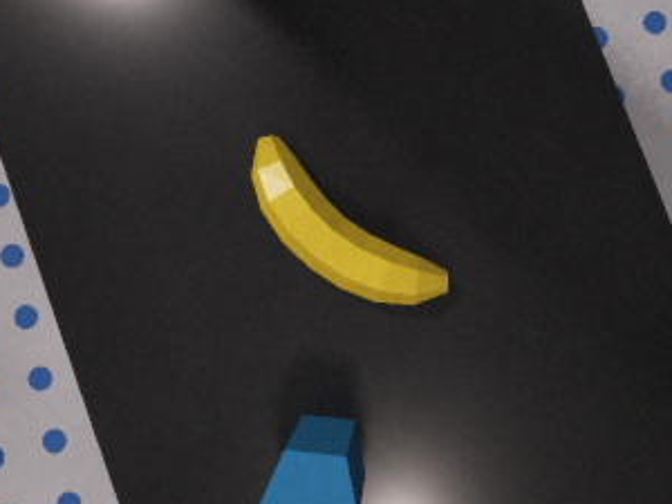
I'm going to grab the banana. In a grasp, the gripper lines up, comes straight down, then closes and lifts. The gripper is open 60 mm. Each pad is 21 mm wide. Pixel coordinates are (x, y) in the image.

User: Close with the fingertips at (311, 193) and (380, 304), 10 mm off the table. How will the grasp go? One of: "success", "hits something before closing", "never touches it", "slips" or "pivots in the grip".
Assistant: hits something before closing
